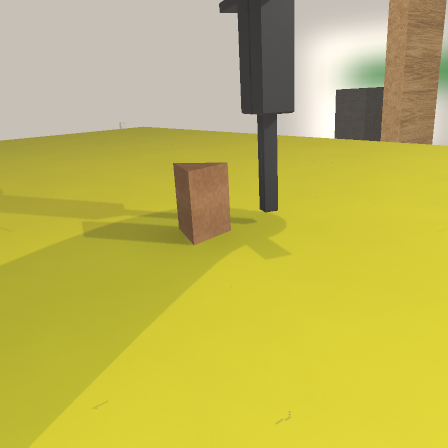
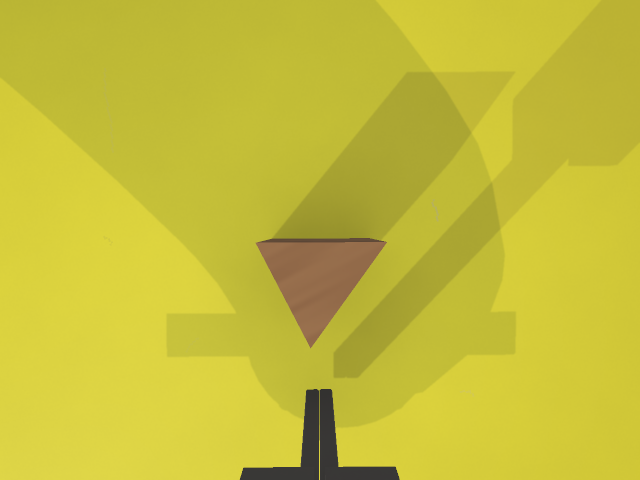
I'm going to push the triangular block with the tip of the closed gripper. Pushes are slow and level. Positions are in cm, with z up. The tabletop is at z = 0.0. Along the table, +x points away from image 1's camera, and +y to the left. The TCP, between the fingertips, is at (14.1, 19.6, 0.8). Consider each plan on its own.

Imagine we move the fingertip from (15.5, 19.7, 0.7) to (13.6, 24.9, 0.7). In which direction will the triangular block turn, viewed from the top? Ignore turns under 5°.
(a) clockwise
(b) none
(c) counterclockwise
c

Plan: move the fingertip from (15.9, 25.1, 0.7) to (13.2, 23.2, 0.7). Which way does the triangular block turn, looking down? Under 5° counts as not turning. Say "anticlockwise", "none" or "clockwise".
clockwise

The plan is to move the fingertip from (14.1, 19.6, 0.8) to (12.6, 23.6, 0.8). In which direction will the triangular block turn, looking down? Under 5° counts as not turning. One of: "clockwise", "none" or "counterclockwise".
clockwise
